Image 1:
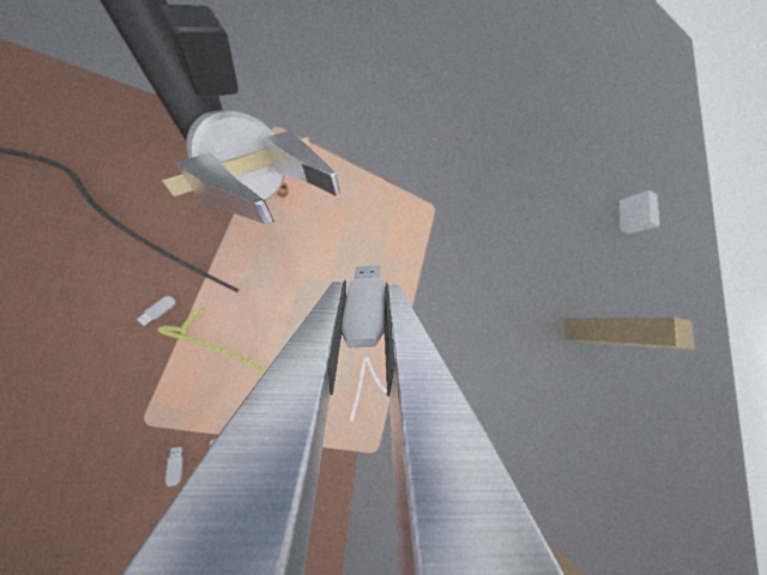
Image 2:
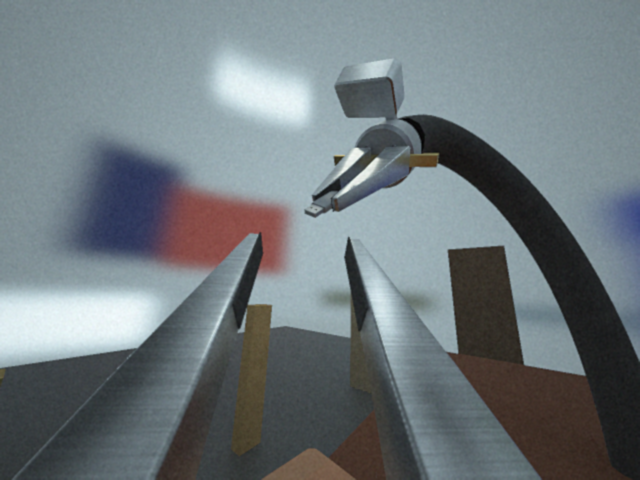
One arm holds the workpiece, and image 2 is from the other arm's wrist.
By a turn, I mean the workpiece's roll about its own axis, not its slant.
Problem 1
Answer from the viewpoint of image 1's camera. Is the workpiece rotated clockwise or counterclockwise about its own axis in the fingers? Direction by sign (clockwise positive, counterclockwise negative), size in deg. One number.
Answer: -10
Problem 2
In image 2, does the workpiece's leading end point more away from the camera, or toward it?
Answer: Toward
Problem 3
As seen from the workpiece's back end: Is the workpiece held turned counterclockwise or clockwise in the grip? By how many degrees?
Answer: 10° counterclockwise
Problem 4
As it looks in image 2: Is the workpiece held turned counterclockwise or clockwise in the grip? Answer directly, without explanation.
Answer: Clockwise
